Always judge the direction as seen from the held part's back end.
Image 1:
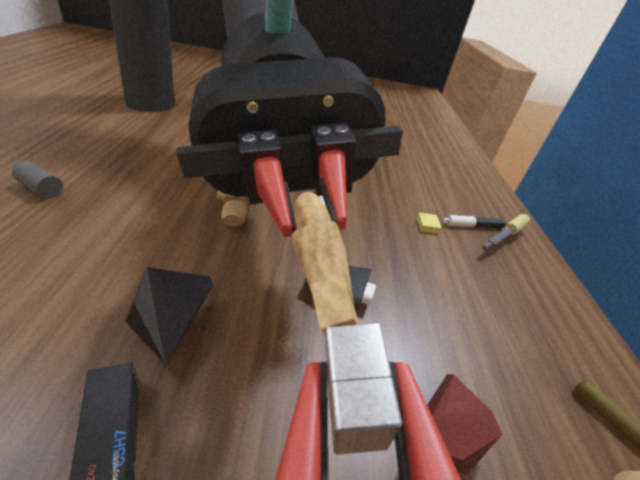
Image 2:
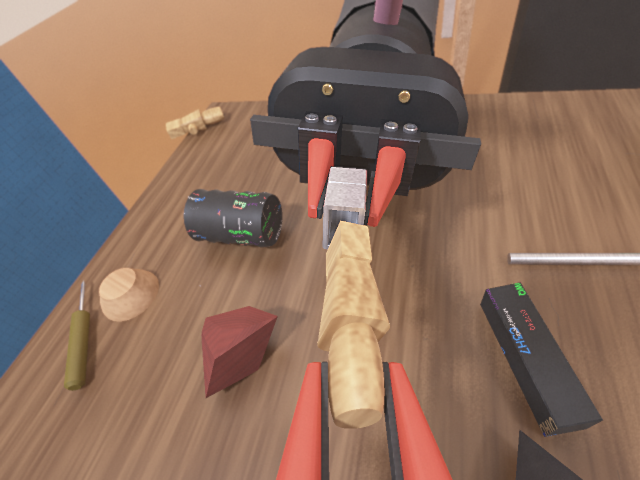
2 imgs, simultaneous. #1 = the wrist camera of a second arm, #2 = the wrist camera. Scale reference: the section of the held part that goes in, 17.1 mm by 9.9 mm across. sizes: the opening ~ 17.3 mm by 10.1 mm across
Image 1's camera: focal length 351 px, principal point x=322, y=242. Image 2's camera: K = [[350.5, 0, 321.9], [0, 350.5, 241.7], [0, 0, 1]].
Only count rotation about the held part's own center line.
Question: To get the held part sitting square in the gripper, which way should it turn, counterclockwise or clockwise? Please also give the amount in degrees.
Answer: 15 degrees counterclockwise
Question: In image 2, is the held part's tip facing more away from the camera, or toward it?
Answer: away
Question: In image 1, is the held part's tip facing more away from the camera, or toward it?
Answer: toward
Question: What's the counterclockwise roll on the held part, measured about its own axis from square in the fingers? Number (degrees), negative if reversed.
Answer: -15
